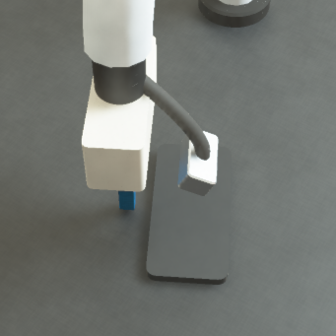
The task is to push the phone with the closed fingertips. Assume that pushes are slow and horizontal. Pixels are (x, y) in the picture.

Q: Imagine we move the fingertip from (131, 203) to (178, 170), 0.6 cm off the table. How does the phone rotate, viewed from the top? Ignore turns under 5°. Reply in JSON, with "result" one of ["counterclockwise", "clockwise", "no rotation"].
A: {"result": "clockwise"}
